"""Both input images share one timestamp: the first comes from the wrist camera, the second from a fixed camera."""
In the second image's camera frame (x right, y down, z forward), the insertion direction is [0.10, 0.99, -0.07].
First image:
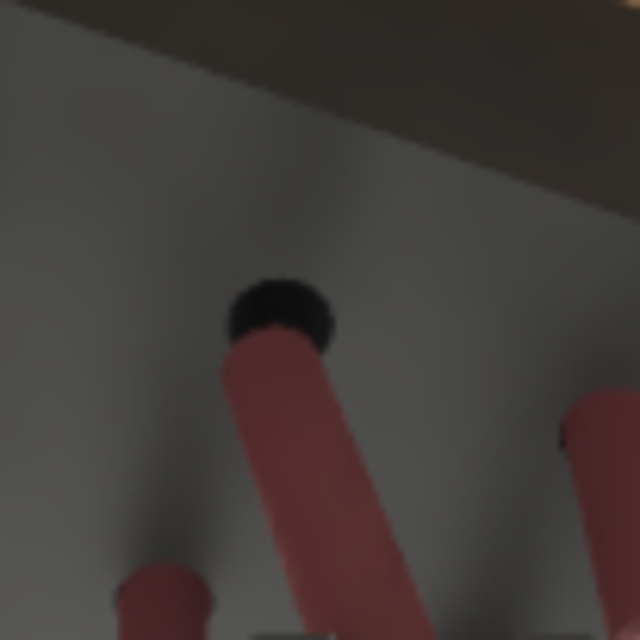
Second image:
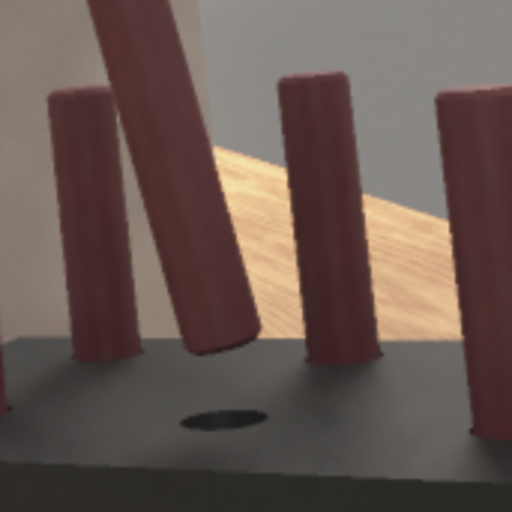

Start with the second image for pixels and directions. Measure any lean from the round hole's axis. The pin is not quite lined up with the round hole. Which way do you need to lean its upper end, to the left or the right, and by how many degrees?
To the right, 9.7°
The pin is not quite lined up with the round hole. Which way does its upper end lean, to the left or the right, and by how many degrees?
To the left, 9.7°
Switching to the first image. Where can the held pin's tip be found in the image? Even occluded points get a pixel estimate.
(270, 369)
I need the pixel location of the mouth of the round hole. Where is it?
(280, 326)
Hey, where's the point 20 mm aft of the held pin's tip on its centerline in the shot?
(319, 500)
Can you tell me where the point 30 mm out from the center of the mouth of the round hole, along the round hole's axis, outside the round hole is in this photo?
(288, 534)
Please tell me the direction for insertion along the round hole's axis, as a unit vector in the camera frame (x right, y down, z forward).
[-0.07, -0.61, 0.79]
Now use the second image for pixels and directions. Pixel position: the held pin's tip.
(225, 344)
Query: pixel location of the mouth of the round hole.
(224, 419)
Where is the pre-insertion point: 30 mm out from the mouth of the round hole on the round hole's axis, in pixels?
(191, 119)
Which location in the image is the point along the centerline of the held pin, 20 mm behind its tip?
(170, 150)
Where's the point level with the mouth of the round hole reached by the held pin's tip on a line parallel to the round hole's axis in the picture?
(233, 420)
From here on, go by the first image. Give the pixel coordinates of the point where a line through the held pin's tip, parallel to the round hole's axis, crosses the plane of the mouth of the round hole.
(268, 322)
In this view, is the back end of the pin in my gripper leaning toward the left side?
No
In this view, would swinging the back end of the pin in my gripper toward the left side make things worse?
No
